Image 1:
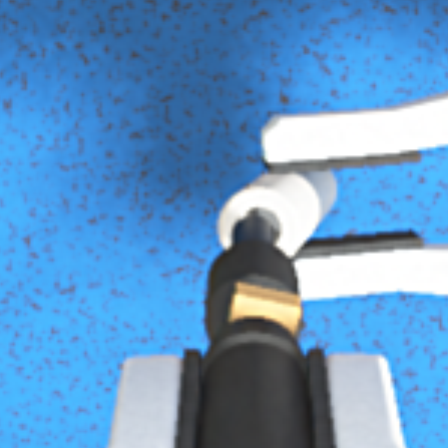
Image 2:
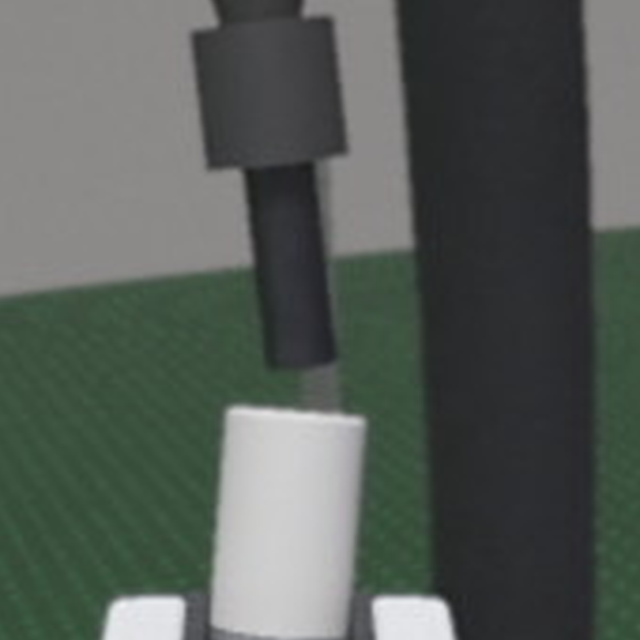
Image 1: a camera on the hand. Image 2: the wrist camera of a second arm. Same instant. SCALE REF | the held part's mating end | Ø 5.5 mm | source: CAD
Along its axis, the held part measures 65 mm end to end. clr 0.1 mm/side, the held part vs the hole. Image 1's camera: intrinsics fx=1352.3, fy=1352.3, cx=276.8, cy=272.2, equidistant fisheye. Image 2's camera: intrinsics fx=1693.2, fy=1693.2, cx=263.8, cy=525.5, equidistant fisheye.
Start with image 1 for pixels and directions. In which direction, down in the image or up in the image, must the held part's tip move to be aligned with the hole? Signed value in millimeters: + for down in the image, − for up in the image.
0.1
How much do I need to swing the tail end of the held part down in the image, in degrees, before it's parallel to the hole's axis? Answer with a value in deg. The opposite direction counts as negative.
-11
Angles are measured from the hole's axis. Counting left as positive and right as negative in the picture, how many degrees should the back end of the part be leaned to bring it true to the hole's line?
11°
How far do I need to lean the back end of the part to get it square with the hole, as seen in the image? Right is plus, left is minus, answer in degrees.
-11°
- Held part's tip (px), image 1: (252, 234)
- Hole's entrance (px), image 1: (258, 229)
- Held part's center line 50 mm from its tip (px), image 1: (254, 434)
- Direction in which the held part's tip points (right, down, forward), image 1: [-0.02, -0.39, 0.92]
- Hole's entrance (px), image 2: (296, 413)
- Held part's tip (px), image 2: (301, 364)
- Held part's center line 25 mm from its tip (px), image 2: (262, 34)
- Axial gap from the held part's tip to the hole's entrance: 3.7 mm
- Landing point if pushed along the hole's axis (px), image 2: (297, 413)
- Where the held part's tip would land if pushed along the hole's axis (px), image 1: (258, 229)
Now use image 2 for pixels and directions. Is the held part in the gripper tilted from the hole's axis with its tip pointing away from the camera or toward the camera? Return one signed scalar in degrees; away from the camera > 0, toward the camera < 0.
11
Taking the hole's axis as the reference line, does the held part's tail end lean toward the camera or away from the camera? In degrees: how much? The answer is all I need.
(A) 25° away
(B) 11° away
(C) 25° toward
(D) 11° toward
D
